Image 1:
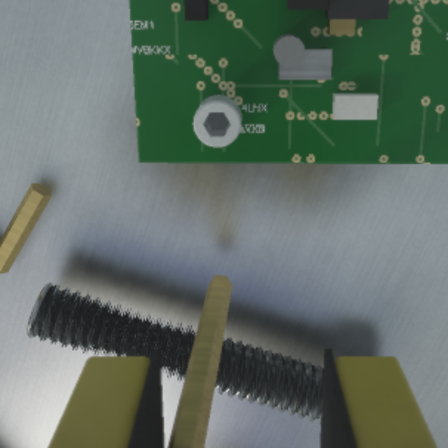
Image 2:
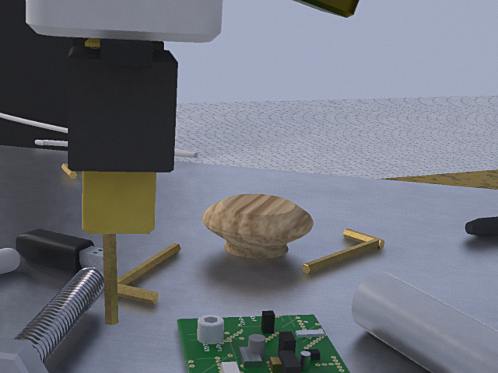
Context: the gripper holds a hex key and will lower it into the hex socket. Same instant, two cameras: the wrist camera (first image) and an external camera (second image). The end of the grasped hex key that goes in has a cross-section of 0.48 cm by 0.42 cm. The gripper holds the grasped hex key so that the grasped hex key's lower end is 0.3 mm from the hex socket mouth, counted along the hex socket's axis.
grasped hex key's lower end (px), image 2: (111, 322)
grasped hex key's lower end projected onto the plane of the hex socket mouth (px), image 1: (220, 283)
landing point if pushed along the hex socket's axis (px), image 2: (111, 323)

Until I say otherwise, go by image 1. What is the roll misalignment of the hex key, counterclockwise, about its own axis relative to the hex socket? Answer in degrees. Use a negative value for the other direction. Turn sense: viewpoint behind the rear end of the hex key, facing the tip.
0.0

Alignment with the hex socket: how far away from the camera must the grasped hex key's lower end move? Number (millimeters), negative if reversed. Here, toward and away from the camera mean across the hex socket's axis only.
-32.0

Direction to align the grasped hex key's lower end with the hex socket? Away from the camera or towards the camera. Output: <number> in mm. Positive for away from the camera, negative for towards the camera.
-32.0

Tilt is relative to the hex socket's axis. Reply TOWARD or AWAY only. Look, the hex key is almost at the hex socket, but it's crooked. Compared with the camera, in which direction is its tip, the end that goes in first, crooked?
TOWARD

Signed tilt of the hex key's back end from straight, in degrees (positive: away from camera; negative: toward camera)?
+2.3°
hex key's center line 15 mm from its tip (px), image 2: (110, 279)
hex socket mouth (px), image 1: (216, 124)
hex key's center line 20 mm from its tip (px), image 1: (208, 343)
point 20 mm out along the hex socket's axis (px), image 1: (208, 151)
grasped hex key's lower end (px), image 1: (220, 283)

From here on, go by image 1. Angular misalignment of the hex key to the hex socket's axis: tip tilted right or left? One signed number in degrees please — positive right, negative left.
2.6

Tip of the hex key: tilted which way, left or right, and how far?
2.6° to the right
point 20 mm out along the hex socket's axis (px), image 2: (213, 263)
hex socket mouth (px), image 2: (211, 319)
